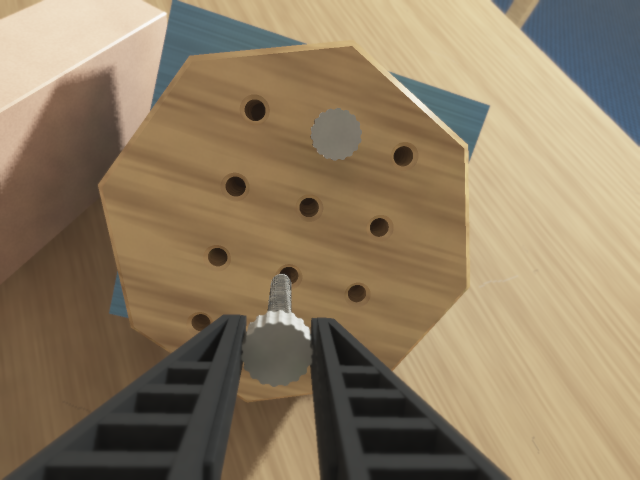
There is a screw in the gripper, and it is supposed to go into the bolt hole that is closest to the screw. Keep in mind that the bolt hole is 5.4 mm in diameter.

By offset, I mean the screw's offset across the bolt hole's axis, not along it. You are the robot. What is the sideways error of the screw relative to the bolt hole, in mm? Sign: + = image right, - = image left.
-1.9 mm

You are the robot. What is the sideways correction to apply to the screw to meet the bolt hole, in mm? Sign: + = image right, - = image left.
+1.9 mm

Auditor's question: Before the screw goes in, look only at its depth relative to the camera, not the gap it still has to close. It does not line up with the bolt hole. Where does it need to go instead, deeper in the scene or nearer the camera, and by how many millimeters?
Deeper in the scene, 4.5 mm

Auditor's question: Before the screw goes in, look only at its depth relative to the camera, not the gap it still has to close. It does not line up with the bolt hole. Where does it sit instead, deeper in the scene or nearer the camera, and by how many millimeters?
Nearer the camera, 4.5 mm

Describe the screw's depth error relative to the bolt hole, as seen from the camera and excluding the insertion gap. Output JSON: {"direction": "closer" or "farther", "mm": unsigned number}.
{"direction": "closer", "mm": 4.5}
